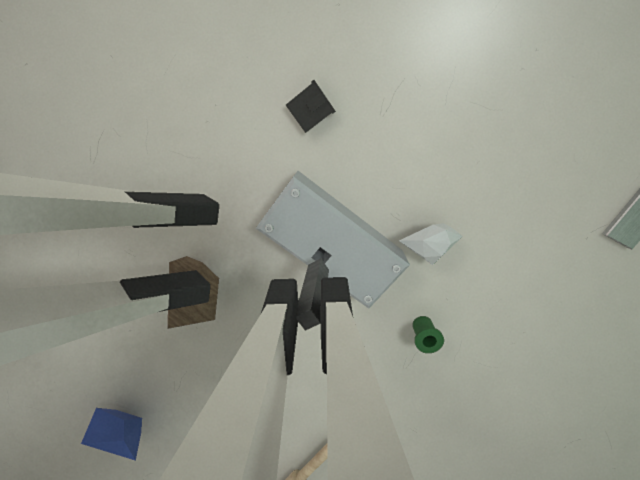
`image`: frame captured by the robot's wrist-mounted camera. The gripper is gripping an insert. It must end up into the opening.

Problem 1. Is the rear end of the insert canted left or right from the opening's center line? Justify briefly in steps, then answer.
Tip at [318, 267]
30 mm back along its center line: [311, 300]
If it were straight, that would be at [315, 296]
The difference has a component of 3.6 px left
At about 2.38 px/mm, that's 3.6 / 2.38 = 1.5 mm
Its rear end leans asin(1.5 / 30) = 3° that way, so its tip points right
Answer: Left

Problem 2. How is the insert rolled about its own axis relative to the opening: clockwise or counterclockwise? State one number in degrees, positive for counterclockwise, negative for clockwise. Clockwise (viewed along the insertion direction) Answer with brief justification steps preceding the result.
Across its tip, its midline runs from [312, 270] to [325, 263]
Matched to the opening, that would run from [314, 272] to [323, 261]
So it's rolled about 21° clockwise
Answer: -21

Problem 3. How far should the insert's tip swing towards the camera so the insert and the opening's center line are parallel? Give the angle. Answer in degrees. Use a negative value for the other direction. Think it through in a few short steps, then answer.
If it were straight, the insert would be seen about 24° from end-on
It's seen about 28° from end-on
Its rear end leans 28 - 24 = 4° away from the camera, so its tip points towards the camera
Answer: -4

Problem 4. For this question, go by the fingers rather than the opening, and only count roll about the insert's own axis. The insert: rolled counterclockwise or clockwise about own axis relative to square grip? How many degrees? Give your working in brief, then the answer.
Across its tip, its midline runs from [312, 270] to [325, 263]
Square in the fingers, that would run from [311, 266] to [326, 267]
So it's rolled about 30° counterclockwise
Answer: 30° counterclockwise

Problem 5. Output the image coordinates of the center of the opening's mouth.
[321, 256]

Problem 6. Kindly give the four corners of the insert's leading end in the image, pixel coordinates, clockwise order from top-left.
[308, 264], [321, 257], [329, 269], [316, 276]

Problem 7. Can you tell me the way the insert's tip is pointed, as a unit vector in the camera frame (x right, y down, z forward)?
[0.09, -0.40, 0.91]

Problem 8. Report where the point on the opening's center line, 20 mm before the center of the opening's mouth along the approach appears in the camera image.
[320, 272]

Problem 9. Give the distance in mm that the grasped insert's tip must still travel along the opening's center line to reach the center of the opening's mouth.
10.5 mm

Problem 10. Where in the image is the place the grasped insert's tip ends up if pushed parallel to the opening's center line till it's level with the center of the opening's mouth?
[319, 258]
